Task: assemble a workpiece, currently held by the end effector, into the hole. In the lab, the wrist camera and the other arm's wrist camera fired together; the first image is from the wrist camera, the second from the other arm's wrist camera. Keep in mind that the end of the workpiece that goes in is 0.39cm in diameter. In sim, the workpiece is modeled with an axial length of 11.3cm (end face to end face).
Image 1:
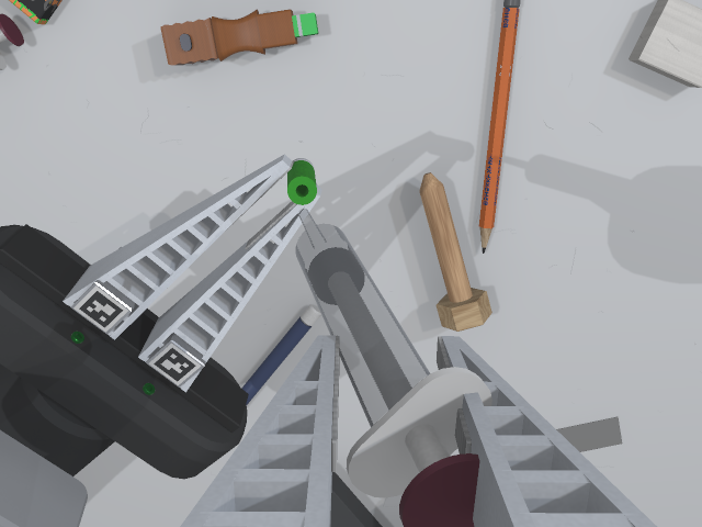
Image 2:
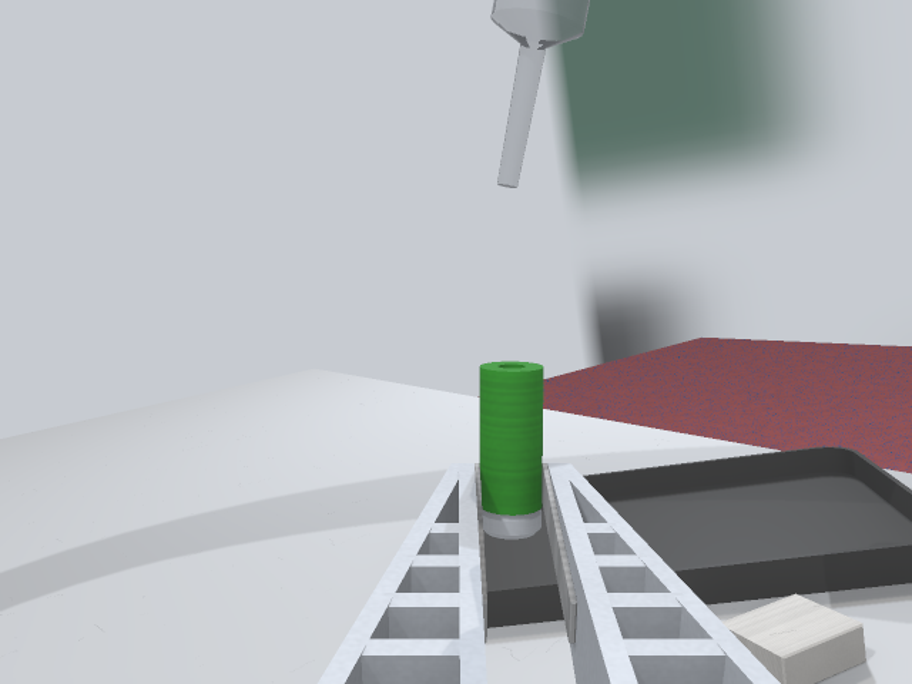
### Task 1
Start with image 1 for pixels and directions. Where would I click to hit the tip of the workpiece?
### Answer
(303, 213)
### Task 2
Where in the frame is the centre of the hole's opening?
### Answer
(302, 190)
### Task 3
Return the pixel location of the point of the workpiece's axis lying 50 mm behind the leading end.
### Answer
(347, 296)
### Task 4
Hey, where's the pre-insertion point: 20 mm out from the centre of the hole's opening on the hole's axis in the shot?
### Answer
(303, 209)
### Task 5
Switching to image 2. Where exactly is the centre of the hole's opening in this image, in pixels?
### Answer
(511, 366)
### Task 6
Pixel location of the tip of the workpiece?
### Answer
(507, 186)
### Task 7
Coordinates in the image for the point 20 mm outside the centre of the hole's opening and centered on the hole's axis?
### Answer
(512, 234)
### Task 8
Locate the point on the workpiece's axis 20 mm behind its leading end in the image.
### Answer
(532, 52)
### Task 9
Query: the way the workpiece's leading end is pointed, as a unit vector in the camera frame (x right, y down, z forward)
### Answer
[-0.18, 0.98, 0.06]
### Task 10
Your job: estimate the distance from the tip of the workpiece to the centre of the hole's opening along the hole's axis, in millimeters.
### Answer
27.2 mm
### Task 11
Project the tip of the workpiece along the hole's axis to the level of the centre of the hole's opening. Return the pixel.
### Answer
(505, 365)
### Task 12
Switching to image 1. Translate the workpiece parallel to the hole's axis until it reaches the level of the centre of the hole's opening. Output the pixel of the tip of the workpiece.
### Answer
(302, 187)
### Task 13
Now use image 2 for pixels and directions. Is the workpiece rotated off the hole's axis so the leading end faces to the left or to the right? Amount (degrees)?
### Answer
Left, 10°
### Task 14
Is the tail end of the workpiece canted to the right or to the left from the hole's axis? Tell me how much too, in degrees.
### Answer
Right, 10°
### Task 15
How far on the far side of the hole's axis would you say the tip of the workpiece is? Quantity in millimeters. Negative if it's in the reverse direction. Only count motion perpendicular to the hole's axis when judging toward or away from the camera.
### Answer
+0.8
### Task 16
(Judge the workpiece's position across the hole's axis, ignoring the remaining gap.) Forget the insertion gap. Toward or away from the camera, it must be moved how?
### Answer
Toward the camera
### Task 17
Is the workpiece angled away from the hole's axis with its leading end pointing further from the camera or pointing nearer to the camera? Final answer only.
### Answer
Nearer
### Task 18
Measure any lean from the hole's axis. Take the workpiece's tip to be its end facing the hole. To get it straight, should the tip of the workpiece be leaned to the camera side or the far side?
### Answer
Lean it 5° to the far side.
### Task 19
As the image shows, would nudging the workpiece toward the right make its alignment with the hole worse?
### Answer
No
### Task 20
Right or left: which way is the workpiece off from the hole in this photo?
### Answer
It's off to the left.
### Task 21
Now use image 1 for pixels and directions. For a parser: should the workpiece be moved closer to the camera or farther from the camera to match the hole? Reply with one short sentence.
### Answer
It should be moved farther from the camera.
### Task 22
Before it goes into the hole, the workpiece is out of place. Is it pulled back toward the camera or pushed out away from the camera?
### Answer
Pulled back
